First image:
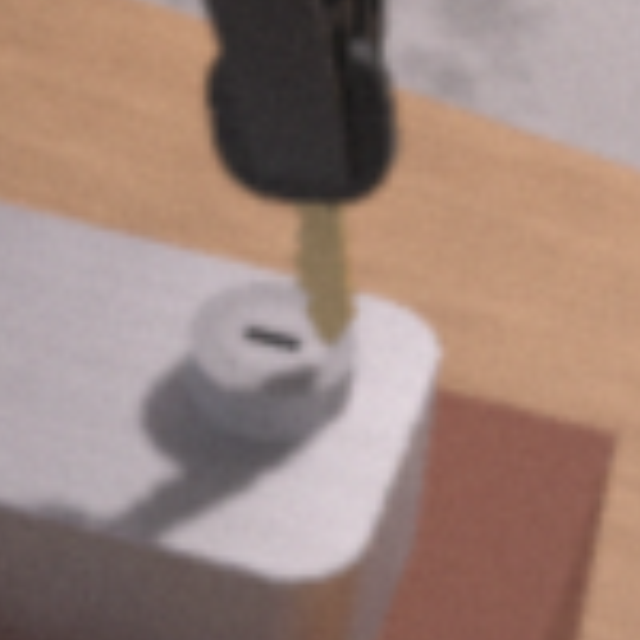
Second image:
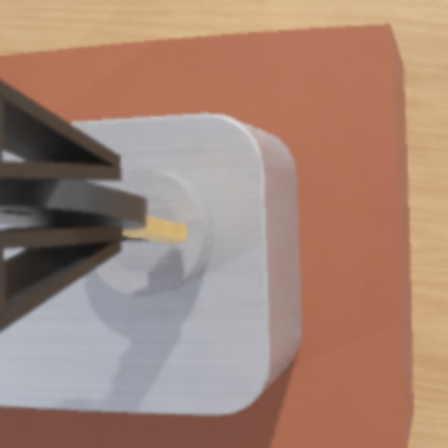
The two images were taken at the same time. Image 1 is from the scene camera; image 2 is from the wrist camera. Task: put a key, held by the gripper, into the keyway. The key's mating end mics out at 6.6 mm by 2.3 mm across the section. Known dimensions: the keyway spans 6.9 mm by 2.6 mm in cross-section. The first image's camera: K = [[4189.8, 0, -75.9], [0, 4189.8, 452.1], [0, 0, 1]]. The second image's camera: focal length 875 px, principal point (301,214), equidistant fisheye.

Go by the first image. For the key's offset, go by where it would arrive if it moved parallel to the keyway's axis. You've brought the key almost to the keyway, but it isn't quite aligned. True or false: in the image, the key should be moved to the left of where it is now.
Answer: True
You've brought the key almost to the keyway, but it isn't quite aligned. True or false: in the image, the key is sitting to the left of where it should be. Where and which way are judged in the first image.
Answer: False
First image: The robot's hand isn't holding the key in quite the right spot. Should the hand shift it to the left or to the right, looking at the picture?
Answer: It should shift it to the left.
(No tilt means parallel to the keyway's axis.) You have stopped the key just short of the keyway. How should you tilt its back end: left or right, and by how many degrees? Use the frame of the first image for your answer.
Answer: Right, 11.9°
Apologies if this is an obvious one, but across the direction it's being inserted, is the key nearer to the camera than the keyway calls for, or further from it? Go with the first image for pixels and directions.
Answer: nearer
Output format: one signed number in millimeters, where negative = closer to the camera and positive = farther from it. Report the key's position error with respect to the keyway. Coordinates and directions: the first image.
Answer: -2.0
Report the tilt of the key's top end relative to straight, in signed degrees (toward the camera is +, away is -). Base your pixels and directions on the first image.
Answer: -12.2°
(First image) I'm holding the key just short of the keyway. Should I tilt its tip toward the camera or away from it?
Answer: Away from the camera.
